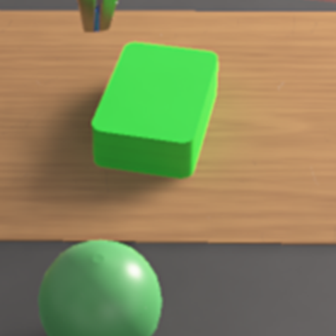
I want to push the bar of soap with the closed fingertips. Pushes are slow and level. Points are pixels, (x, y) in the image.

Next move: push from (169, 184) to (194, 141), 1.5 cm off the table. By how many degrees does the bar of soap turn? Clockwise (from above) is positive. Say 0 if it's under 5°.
-11
